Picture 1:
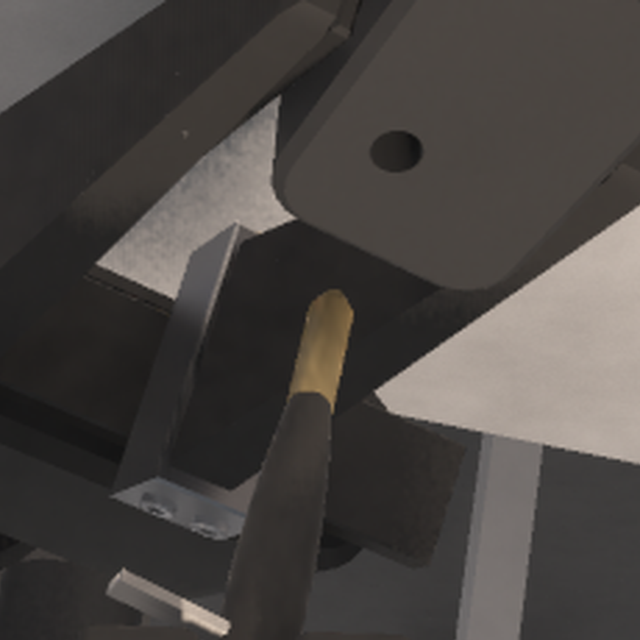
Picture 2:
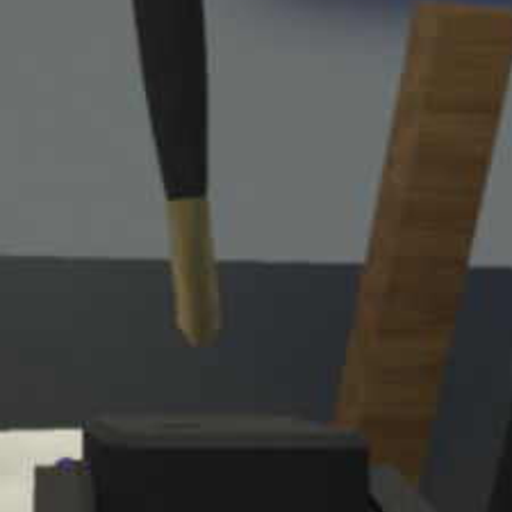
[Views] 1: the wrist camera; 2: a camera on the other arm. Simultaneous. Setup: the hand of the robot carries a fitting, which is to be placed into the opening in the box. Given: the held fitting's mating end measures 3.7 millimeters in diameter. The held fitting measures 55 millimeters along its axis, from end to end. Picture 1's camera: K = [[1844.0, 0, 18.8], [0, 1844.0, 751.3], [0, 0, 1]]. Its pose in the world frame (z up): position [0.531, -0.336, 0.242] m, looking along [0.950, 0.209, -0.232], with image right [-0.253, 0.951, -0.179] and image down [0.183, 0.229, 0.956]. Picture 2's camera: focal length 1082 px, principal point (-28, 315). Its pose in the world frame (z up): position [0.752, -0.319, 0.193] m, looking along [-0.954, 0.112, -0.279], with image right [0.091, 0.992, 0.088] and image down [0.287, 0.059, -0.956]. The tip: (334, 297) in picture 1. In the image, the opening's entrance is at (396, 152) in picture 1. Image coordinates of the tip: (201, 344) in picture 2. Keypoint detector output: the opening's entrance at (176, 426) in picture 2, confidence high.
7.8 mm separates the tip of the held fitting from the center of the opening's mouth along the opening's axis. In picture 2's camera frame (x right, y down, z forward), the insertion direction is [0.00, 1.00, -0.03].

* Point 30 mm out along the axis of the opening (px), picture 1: (382, 425)
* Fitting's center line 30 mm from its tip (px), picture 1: (272, 571)
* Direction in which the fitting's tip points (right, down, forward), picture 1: [0.24, -0.81, 0.53]
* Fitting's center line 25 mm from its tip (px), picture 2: (173, 61)
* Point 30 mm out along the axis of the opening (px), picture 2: (174, 117)
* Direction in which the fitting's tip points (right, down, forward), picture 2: [0.10, 1.00, 0.00]
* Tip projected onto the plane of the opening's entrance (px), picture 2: (202, 433)
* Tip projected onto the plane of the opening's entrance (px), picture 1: (338, 232)
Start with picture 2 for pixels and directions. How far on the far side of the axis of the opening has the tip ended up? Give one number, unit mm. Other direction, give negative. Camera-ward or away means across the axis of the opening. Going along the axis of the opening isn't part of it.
-9.2
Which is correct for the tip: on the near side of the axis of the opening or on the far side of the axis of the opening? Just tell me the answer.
Near side
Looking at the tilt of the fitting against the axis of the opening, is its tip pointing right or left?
Right
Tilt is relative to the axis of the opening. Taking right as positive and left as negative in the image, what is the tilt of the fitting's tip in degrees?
5.1°
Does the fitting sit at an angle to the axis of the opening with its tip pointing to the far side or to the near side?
Far side
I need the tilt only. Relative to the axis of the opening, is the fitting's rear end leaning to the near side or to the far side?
Near side
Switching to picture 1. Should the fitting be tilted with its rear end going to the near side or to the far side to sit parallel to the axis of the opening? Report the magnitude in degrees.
Far side, 1.1°
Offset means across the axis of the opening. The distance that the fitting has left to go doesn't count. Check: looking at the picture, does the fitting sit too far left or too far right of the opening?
Too far left
